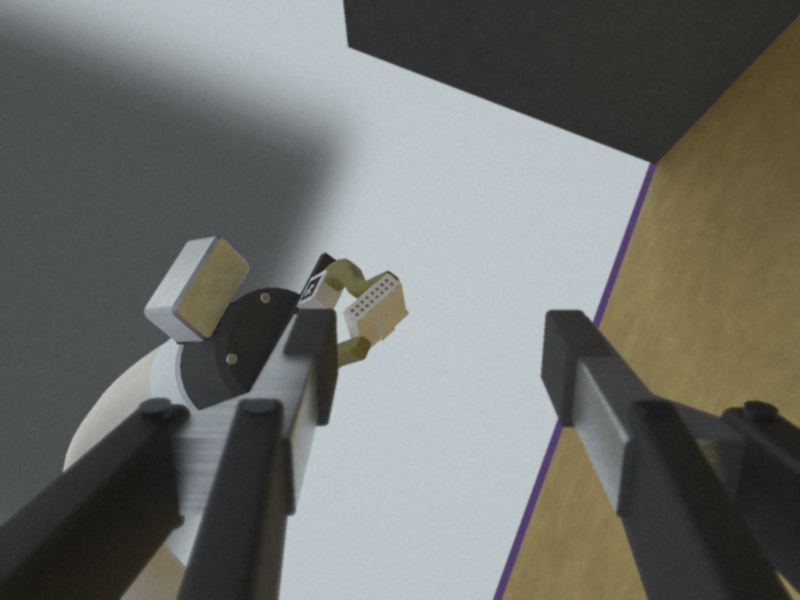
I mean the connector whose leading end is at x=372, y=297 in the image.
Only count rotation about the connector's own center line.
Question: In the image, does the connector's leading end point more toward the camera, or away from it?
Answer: toward

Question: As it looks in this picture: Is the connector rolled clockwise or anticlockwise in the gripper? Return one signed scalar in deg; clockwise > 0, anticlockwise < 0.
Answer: 24
